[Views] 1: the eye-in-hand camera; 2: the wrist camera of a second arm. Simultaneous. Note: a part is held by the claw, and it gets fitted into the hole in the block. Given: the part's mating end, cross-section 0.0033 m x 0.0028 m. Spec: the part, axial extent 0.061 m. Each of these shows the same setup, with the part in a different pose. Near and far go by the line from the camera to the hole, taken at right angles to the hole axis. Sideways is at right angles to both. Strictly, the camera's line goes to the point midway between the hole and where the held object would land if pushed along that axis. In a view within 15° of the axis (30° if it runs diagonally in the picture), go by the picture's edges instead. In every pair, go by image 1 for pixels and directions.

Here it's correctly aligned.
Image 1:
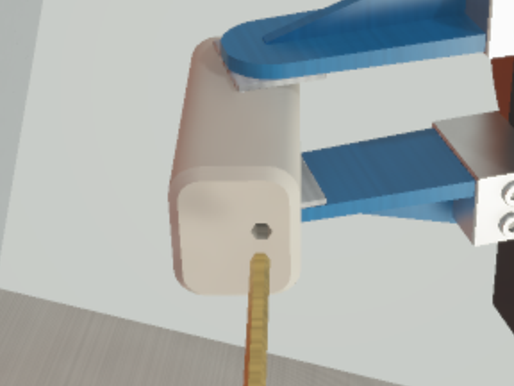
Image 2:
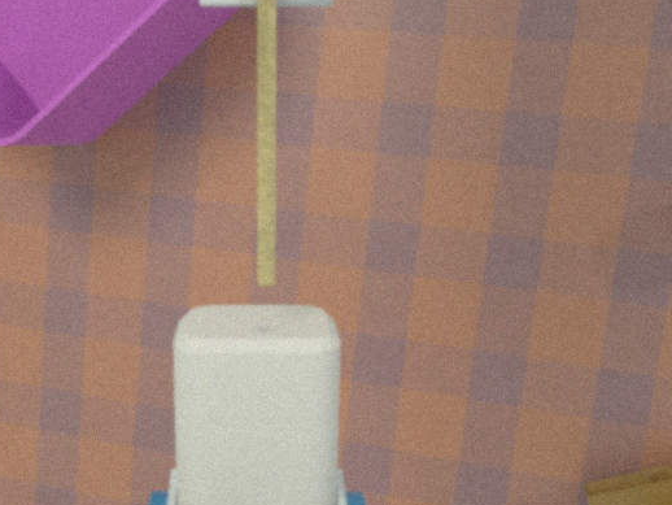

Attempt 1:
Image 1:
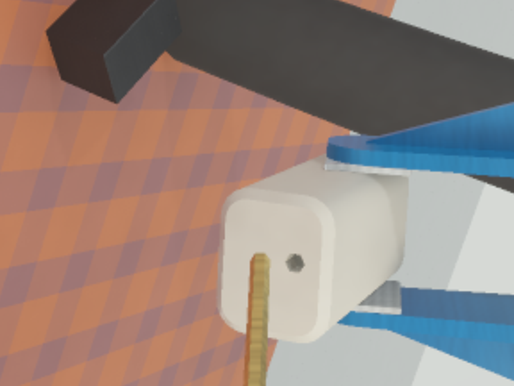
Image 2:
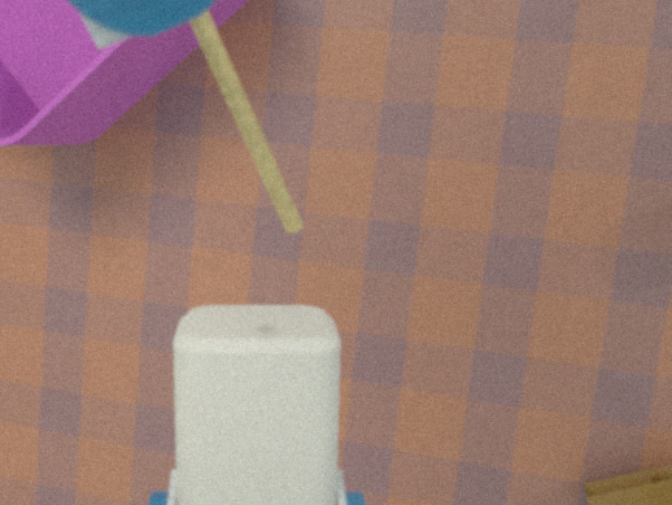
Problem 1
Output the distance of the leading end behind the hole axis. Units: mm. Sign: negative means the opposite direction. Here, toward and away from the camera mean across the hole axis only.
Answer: -2.8
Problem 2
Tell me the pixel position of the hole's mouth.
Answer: [294, 263]

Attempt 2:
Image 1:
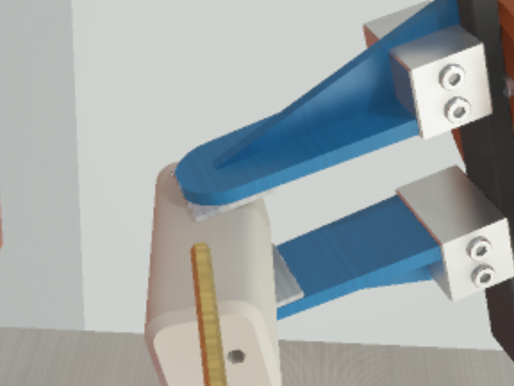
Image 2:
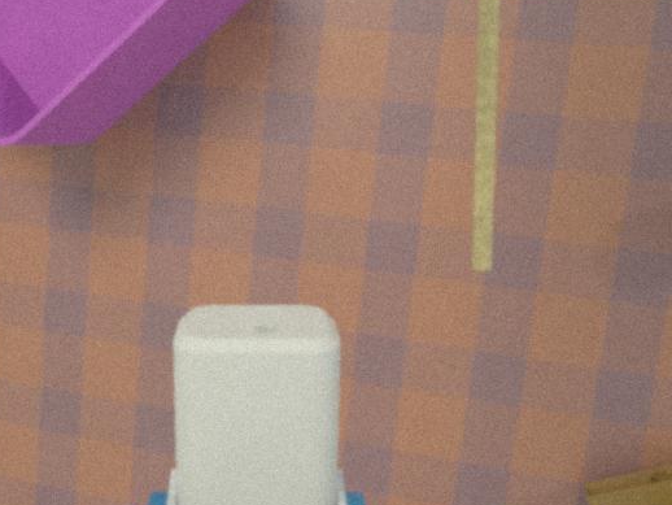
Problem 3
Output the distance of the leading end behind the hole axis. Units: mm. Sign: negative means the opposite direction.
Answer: -33.5
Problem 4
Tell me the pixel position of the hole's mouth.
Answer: [236, 356]

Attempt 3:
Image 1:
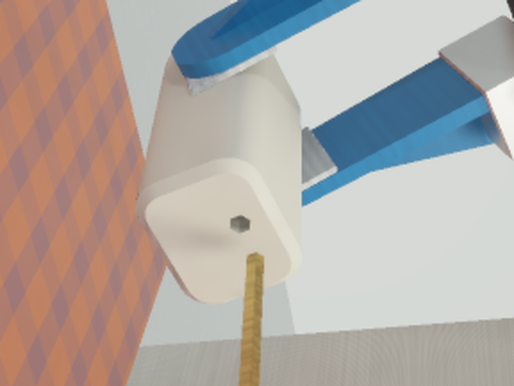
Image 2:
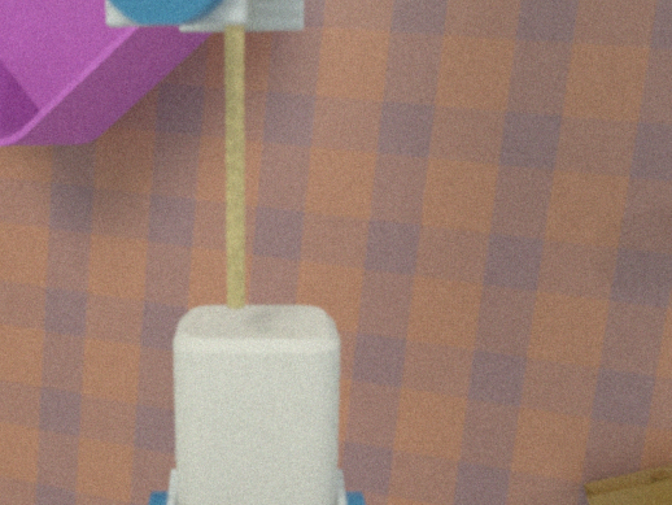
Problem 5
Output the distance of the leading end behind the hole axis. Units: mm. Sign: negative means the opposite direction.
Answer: 4.0
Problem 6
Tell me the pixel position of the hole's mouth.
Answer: [240, 224]
